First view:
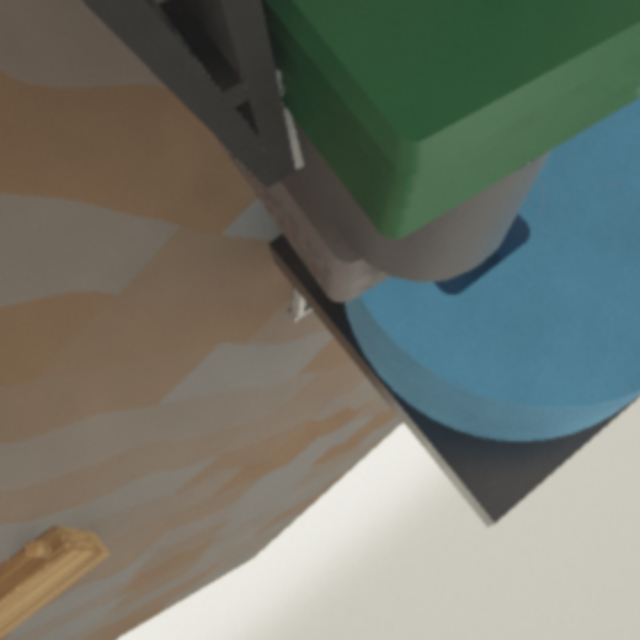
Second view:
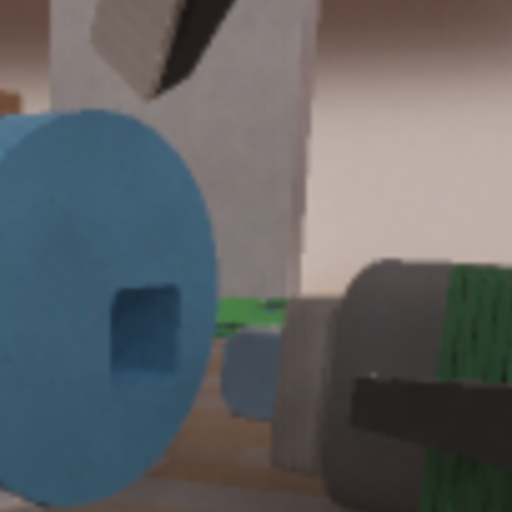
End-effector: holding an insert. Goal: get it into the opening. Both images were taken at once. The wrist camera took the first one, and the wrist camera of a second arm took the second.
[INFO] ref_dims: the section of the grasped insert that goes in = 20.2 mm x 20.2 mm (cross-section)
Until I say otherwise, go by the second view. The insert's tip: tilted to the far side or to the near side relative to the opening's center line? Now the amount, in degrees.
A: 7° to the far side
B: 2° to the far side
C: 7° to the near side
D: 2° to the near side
A
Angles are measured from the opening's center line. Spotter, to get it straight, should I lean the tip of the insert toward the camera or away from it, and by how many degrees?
Toward the camera, 7°
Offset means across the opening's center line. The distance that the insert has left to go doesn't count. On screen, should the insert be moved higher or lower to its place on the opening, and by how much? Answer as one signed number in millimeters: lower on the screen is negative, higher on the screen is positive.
+4 mm
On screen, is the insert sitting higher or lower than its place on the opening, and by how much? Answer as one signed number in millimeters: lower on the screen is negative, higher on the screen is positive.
-4 mm
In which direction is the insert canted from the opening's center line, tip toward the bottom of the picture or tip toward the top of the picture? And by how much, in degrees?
up, 1°
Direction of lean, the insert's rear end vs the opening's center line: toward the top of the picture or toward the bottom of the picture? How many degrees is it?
down, 1°
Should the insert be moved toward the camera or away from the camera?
toward the camera
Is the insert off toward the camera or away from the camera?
away from the camera
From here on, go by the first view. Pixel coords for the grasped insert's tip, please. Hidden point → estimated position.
(350, 237)
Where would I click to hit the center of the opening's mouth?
(456, 225)
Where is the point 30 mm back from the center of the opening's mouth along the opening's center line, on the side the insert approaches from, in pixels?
(473, 156)
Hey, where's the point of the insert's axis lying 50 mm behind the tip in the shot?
(380, 73)
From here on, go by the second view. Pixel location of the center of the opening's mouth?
(145, 337)
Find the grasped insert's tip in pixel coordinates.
(241, 366)
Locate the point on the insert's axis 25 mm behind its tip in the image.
(329, 380)
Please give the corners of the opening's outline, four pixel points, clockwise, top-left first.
(112, 289), (181, 283), (177, 382), (109, 394)
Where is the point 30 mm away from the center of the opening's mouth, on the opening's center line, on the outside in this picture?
(258, 351)
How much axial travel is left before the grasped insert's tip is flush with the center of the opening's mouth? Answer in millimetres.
11 mm
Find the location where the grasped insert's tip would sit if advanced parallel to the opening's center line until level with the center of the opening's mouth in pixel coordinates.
(203, 361)
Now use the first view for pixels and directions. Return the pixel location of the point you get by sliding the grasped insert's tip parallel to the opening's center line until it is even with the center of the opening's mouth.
(351, 258)
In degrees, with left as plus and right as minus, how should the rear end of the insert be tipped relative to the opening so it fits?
+6°
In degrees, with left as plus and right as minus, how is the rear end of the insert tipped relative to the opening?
-6°
